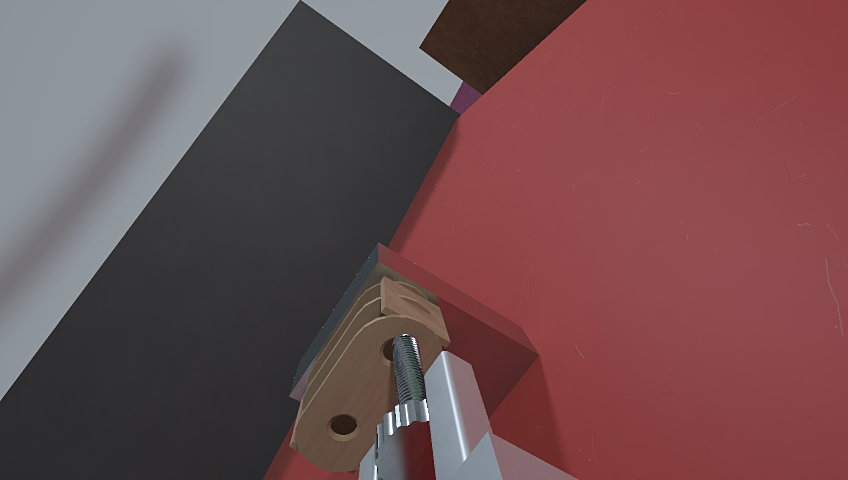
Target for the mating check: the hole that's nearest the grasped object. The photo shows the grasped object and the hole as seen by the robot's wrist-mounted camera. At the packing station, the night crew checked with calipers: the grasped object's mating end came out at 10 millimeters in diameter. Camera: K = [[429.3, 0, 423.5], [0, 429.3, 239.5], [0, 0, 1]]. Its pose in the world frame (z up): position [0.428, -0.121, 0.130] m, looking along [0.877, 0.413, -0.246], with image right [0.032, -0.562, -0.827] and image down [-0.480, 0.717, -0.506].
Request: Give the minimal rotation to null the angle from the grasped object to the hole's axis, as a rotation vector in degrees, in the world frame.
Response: [0, 1, 0]
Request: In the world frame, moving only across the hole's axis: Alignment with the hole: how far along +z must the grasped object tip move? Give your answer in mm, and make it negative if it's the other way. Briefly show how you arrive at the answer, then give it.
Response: Move right ≈ -3.5 mm, along [0.15, -0.60, -0.79]
Move to the far side ≈ 4.9 mm, along [-0.19, 0.77, -0.61]
z: -3.5 × -0.79 + 4.9 × -0.61 = -0.2 mm
Final answer: -0.2
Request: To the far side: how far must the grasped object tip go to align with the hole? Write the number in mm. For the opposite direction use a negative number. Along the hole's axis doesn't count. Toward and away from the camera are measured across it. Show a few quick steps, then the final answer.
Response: Tip at (405,344), hole at (396,352)
Gap along the axis ≈ 3.2 mm
Pushed straight in, it lands at (404,340)
Its miss has a component of 11.3 px to the near side
Scale that way ≈ 2.29 px/mm
Offset = 11.3 / 2.29 = 4.9 mm
Final answer: 4.9
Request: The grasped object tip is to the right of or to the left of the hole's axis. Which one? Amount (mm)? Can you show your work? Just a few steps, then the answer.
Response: Tip at (405,344), hole at (396,352)
Gap along the axis ≈ 3.2 mm
Pushed straight in, it lands at (404,340)
Its miss has a component of 9.1 px right
Scale that way ≈ 2.6 px/mm
Offset = 9.1 / 2.6 = 3.5 mm
Final answer: right, 3.5 mm
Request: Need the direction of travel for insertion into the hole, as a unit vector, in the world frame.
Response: [0.97, 0.24, 0.00]
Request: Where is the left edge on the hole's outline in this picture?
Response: (382,354)
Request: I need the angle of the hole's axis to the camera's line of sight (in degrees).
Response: 32°
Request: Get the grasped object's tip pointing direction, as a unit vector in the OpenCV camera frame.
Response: [-0.12, -0.29, 0.95]
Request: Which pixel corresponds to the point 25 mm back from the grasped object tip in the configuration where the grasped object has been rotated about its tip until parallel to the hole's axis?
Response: (409,385)
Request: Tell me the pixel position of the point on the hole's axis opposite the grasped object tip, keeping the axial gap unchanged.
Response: (396,357)
